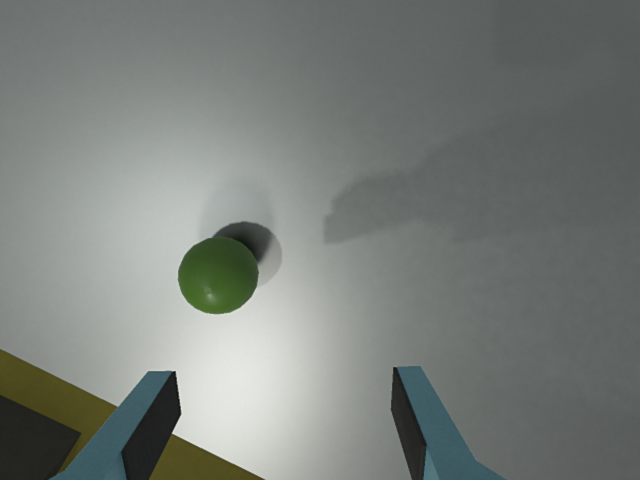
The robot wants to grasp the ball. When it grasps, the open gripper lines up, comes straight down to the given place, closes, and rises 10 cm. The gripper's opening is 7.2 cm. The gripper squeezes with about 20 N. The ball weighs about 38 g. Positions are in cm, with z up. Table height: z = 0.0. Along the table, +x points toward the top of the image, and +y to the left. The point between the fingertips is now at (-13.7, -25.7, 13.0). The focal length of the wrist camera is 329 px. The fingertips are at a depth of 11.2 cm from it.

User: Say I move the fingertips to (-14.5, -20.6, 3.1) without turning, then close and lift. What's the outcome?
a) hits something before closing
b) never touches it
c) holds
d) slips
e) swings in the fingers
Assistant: c

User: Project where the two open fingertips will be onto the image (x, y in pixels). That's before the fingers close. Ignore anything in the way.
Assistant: (161, 291) and (275, 290)

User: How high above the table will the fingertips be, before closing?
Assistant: 3.1 cm
